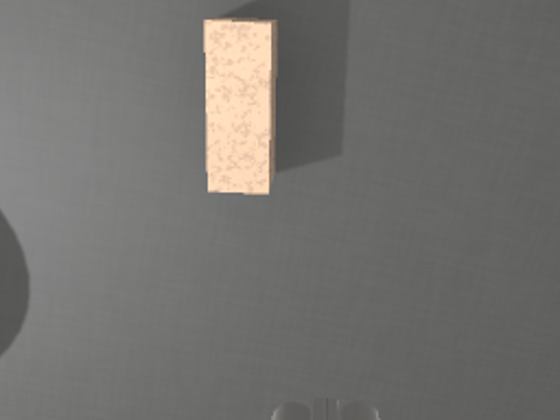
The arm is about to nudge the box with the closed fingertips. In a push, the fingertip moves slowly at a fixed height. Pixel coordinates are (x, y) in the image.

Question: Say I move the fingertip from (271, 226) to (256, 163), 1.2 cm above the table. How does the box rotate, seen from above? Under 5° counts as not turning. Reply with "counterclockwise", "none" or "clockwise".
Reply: none
